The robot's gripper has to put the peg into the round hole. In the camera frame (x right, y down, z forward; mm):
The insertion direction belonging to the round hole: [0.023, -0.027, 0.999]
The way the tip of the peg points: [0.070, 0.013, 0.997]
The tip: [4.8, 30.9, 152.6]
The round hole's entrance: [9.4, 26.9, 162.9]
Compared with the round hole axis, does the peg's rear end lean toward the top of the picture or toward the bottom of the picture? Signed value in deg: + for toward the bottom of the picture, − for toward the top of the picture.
-2
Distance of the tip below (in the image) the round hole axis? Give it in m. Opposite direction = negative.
0.004
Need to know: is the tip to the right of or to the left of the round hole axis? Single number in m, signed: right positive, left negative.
-0.004
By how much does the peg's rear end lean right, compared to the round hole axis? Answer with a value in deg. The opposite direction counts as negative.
-3
